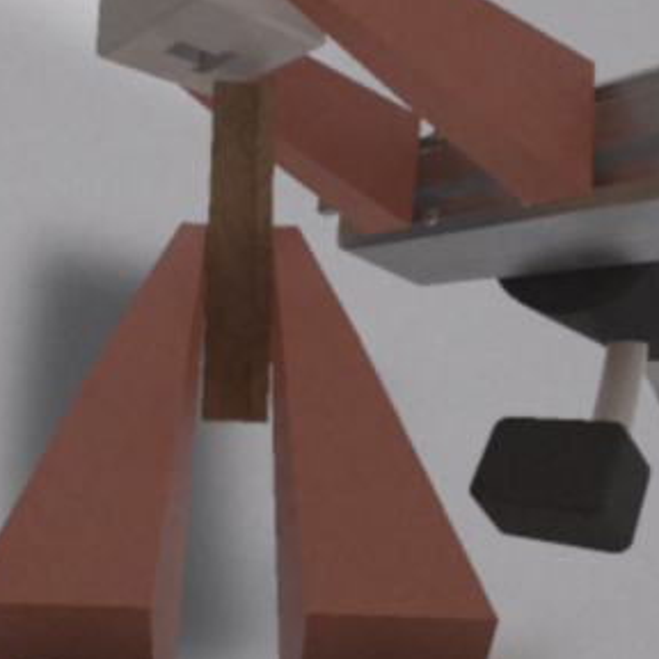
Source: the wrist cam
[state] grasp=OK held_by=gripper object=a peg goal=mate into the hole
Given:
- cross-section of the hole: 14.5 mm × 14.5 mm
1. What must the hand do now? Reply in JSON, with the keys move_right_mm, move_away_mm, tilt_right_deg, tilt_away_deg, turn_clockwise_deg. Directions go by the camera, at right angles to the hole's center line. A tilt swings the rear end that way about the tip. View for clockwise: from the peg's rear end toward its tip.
{"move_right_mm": -11.0, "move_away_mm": -7.5, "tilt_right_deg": 0, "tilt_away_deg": 0, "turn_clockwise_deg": 37}
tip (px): [243, 86]
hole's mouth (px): [197, 56]
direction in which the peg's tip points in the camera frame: [0.03, -0.98, 0.18]
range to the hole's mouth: 18.3 cm
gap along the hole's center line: 3.7 mm
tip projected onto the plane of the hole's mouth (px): [243, 71]
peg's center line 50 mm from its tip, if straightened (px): [237, 293]
